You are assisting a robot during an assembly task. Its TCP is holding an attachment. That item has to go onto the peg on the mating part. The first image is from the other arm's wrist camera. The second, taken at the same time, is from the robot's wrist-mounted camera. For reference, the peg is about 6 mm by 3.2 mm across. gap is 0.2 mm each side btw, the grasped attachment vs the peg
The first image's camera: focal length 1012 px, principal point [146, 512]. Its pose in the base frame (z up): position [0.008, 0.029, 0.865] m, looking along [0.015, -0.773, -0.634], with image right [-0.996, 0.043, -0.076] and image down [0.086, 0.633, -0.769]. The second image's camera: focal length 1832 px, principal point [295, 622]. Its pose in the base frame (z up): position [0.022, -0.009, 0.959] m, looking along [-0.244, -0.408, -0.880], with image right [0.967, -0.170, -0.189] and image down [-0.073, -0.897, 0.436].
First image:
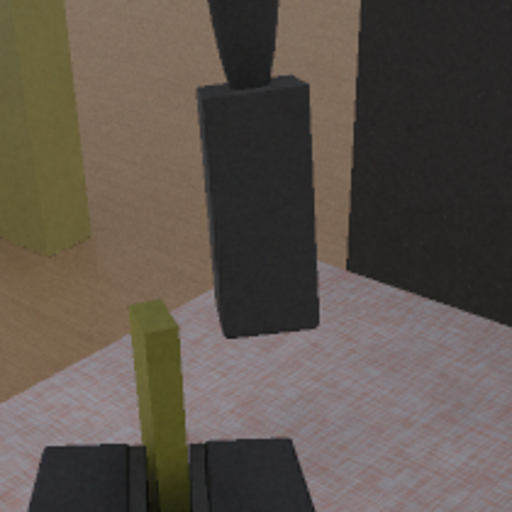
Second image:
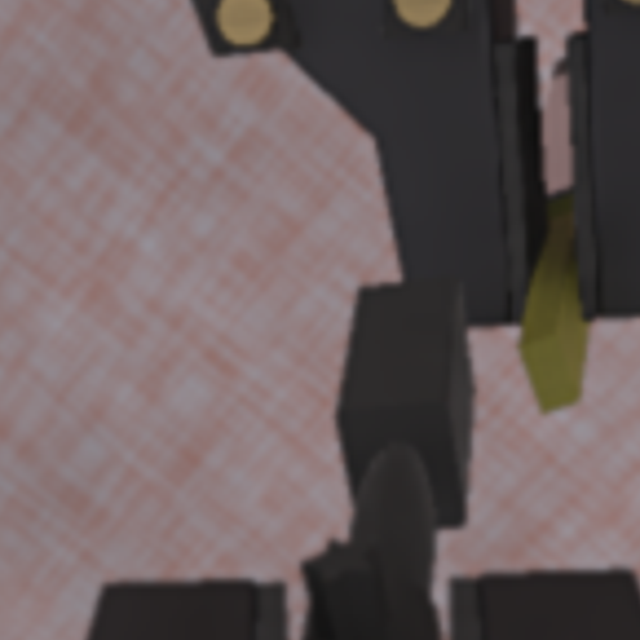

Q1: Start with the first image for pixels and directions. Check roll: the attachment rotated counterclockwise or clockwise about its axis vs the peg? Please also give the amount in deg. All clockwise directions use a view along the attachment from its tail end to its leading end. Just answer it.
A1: Clockwise, 14°
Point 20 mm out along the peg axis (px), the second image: [531, 473]
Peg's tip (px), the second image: [548, 375]
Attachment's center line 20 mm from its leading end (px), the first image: [248, 68]
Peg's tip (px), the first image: [152, 315]

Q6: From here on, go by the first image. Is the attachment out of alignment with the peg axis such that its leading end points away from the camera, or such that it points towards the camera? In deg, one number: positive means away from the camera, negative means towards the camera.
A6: -11
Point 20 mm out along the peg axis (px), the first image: [133, 87]
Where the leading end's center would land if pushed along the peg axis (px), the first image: [265, 328]
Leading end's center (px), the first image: [265, 316]
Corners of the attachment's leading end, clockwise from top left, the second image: [355, 284], [459, 272], [477, 393], [377, 404]

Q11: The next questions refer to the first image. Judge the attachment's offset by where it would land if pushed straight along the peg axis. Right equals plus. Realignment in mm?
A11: -10.0 mm

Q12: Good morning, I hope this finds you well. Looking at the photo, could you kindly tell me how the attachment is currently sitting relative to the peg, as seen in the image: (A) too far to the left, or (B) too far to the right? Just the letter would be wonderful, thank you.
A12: B
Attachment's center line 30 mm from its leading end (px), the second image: [390, 565]
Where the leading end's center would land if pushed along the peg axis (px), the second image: [419, 335]
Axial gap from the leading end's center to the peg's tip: 1.2 mm
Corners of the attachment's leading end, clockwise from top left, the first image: [215, 305], [302, 294], [321, 329], [223, 341]
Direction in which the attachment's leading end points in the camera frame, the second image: [0.11, -0.61, 0.78]

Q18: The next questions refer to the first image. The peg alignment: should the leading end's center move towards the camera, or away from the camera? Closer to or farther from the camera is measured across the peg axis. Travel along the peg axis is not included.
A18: Away
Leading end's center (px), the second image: [417, 340]

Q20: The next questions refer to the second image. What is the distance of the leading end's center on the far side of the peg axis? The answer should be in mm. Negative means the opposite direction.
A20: -0.5
